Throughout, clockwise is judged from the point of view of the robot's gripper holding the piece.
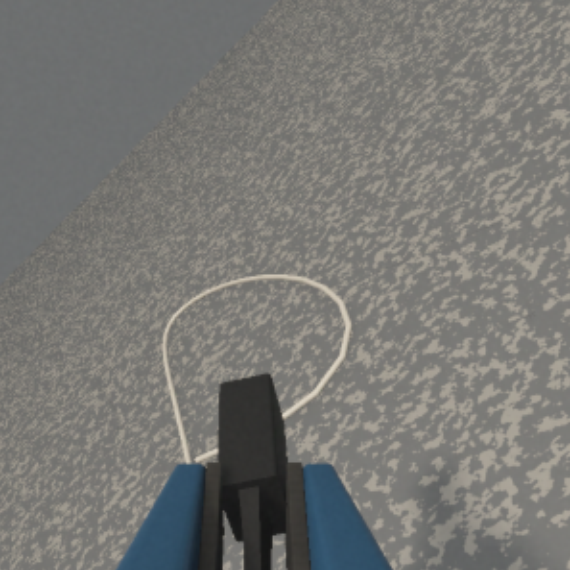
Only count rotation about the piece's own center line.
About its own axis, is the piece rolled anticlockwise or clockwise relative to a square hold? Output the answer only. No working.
Anticlockwise
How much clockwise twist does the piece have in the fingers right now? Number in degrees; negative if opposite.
-14
